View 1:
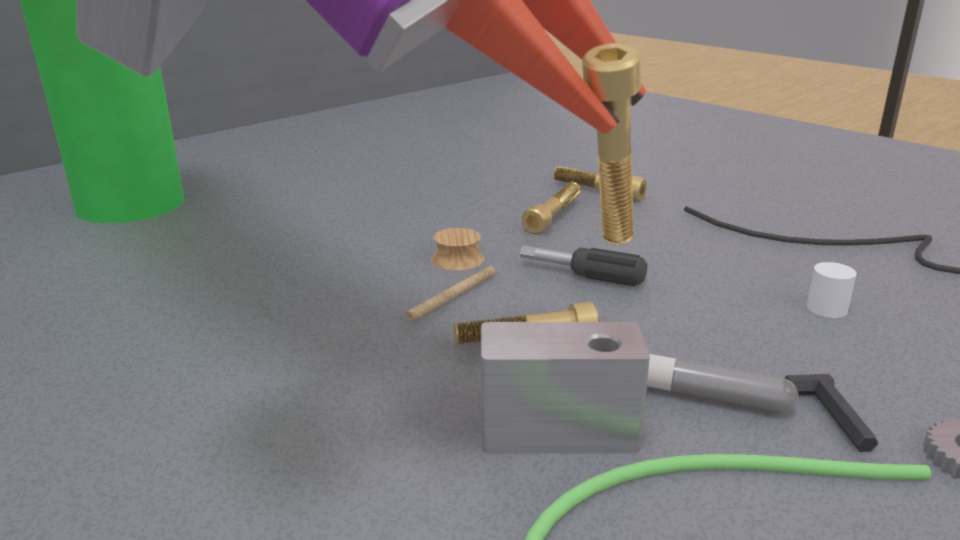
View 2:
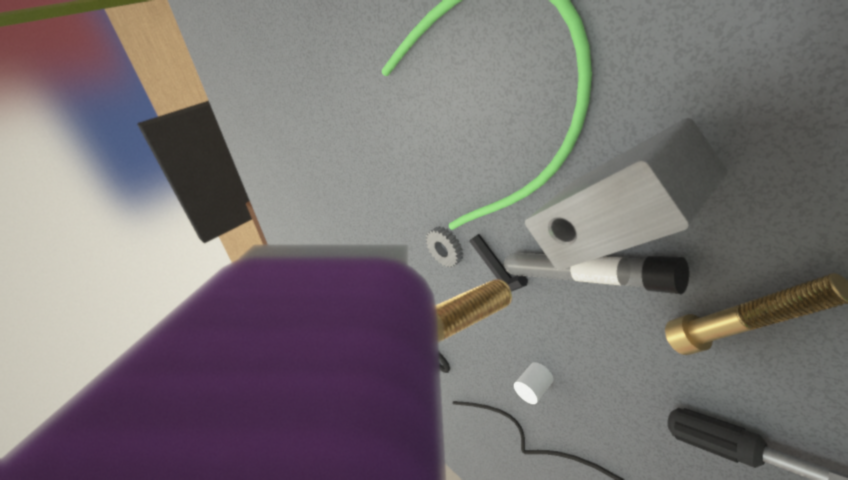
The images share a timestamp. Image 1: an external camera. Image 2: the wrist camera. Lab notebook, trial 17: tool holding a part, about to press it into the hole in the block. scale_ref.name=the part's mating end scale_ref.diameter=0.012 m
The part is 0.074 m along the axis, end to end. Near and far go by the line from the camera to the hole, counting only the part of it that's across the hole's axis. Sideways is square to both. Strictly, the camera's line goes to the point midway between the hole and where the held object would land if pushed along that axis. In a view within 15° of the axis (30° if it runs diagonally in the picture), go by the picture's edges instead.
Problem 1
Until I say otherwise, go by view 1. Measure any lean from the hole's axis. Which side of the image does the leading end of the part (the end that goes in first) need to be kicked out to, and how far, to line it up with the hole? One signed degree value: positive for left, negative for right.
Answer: 5.2°
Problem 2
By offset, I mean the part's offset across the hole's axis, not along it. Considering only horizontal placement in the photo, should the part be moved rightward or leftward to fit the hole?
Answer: It should be moved leftward.
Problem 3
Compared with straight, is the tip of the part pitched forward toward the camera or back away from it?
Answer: The tip is pitched back away from the camera.
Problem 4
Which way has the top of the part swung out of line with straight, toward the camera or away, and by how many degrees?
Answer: Toward the camera, 15.6°
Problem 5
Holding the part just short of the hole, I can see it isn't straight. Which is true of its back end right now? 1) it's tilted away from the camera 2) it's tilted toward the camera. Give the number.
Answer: 2
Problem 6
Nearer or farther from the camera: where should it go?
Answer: nearer
